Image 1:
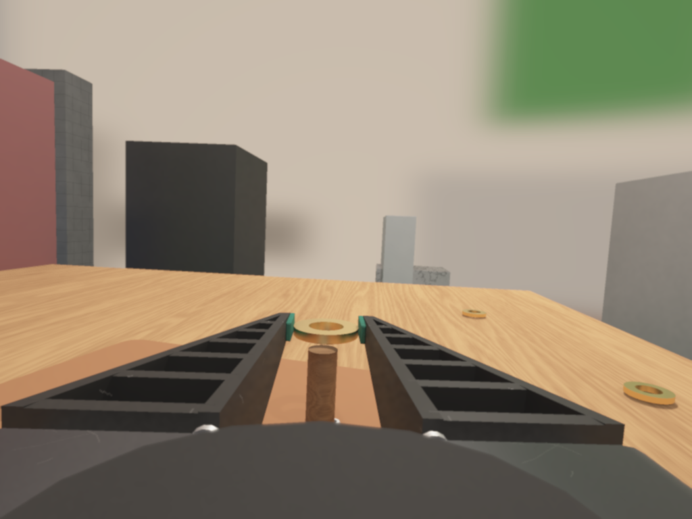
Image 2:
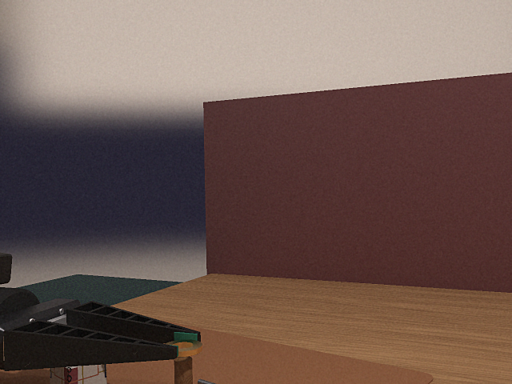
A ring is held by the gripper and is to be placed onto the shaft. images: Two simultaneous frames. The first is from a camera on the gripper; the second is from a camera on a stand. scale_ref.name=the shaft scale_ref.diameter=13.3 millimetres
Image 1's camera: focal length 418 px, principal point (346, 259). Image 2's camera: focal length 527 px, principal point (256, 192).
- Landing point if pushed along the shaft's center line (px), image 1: (325, 349)
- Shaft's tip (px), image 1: (322, 349)
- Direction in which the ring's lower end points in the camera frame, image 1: [-0.05, 0.99, 0.09]
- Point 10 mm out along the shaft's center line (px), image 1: (323, 327)

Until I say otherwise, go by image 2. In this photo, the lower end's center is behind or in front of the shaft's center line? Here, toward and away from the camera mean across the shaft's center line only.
In front
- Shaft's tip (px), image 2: (183, 359)

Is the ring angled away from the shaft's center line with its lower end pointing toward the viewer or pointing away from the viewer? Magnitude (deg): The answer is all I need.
0.0 degrees
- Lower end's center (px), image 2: (182, 350)
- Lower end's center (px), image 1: (325, 335)
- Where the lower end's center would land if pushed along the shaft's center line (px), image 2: (183, 359)
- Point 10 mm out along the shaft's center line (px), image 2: (182, 345)
